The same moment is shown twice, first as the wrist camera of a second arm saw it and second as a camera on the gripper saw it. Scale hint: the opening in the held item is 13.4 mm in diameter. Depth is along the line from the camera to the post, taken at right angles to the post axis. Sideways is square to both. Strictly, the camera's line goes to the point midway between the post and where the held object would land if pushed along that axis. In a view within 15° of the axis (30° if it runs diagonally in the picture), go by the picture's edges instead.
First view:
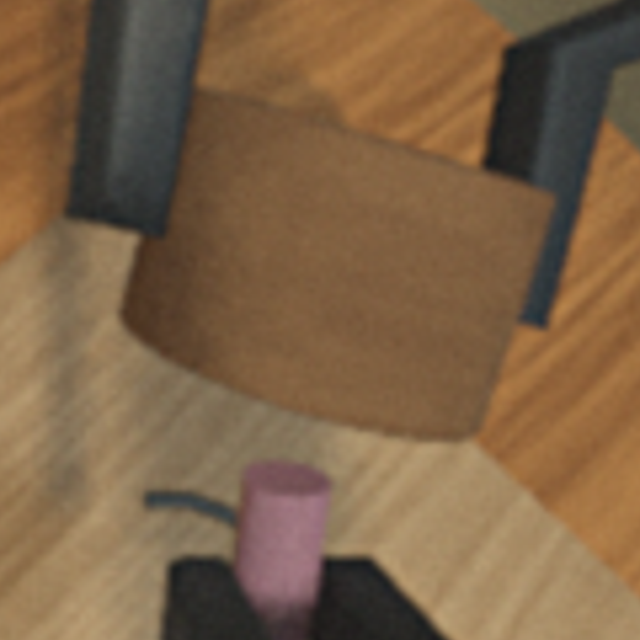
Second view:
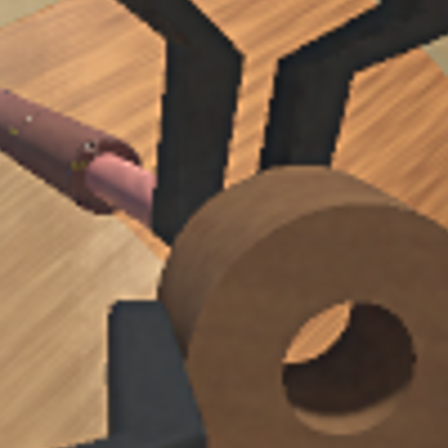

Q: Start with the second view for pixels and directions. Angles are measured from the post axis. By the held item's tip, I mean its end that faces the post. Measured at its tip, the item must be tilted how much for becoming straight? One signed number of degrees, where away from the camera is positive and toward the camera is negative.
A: -10°
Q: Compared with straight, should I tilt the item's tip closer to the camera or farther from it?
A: Closer to the camera.
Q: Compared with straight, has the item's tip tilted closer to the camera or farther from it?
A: Farther from the camera.
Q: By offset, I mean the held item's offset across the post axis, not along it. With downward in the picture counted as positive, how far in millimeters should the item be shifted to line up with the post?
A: -2.5 mm
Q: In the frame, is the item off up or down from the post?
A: down
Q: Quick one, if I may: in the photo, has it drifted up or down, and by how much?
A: Down, 2.5 mm
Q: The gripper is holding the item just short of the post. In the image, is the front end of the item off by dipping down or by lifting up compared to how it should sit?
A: up
